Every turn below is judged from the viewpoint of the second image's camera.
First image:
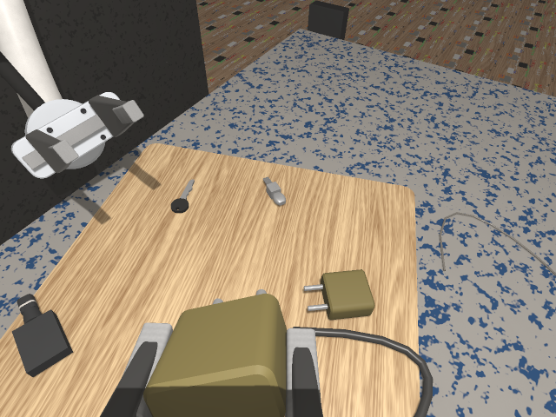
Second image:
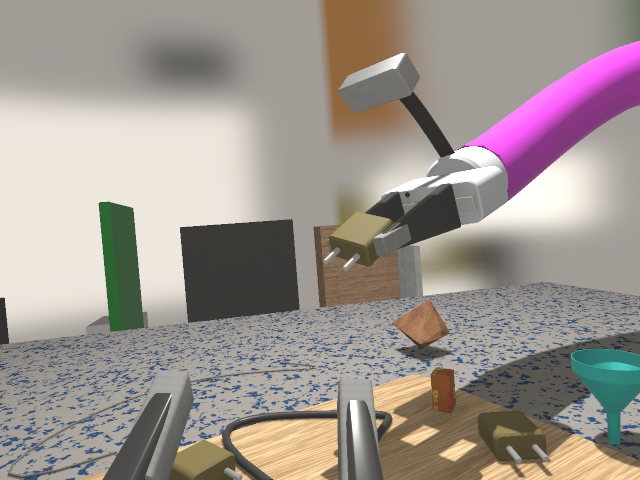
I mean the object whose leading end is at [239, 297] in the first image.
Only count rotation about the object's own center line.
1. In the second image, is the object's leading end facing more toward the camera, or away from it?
Toward
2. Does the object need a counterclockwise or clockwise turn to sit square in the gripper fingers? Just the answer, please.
Counterclockwise
